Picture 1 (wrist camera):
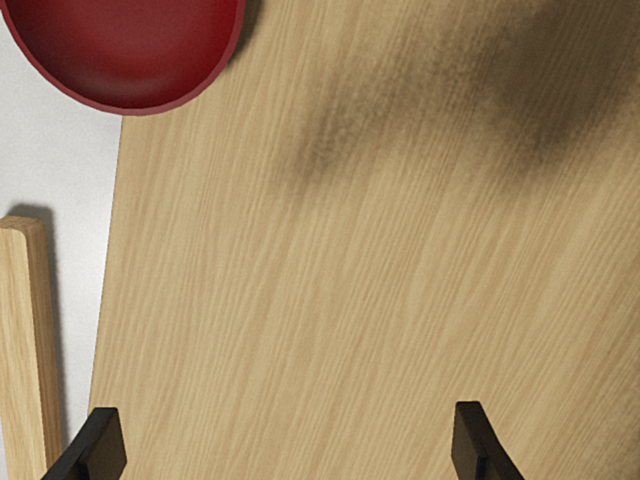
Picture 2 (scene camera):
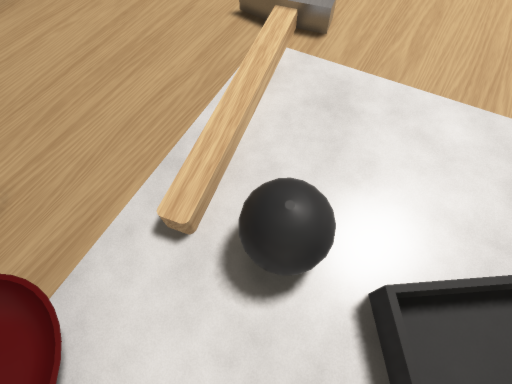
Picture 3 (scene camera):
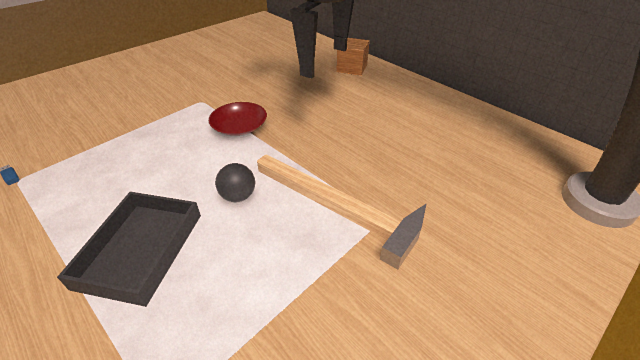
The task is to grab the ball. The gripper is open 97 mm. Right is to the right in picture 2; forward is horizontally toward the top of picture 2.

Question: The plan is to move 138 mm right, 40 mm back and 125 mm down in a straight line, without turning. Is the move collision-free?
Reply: No.
